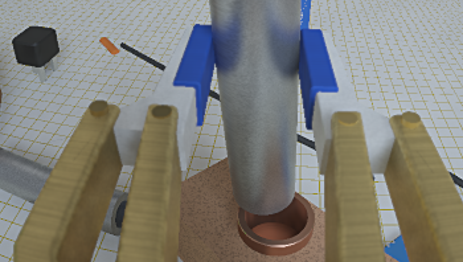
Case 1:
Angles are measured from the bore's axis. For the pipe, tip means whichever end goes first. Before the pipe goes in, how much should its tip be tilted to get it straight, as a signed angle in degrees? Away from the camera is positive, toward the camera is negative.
-5.8°
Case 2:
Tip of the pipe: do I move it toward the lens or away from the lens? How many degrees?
Toward the lens, 5.8°
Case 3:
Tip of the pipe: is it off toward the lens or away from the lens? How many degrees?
Away from the lens, 5.8°
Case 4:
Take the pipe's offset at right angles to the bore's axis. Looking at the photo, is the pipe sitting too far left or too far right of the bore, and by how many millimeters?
Too far left, 6.3 mm
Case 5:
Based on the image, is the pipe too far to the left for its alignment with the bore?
Yes
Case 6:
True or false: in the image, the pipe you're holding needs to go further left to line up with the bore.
False
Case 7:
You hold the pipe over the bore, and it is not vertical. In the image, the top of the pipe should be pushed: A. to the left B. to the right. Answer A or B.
B
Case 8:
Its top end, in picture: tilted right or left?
left
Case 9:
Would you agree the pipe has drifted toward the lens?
No
